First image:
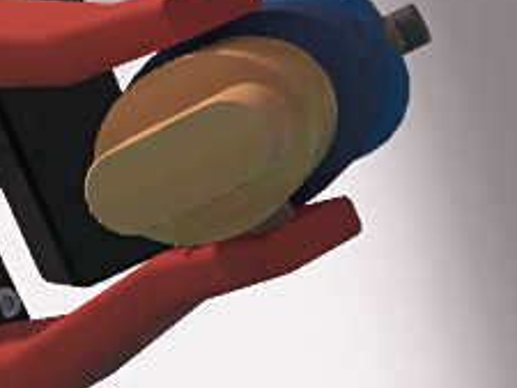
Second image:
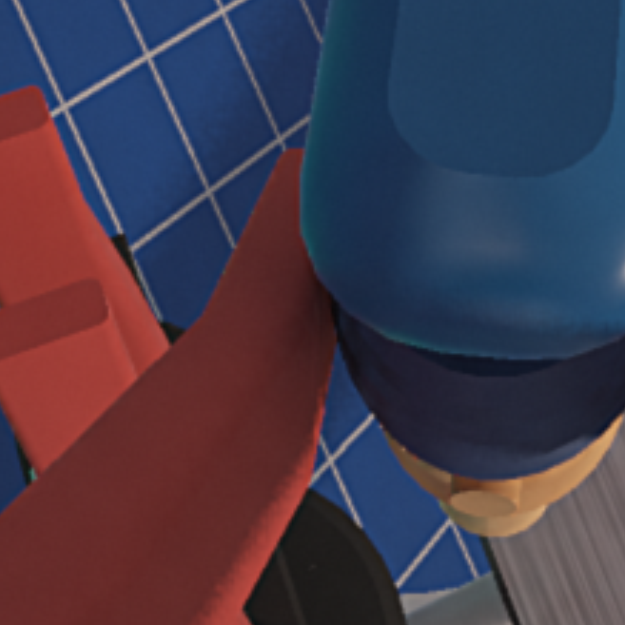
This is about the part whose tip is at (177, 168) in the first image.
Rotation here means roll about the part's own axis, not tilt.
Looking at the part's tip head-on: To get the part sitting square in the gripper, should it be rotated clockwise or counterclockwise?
Clockwise
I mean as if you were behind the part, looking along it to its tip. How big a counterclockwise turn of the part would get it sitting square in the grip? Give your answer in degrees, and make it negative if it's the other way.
4
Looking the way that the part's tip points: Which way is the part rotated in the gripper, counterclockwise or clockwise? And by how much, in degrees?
Clockwise, 4°
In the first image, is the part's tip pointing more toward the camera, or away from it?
Toward
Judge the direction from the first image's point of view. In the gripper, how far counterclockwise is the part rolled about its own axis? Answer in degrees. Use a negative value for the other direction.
4
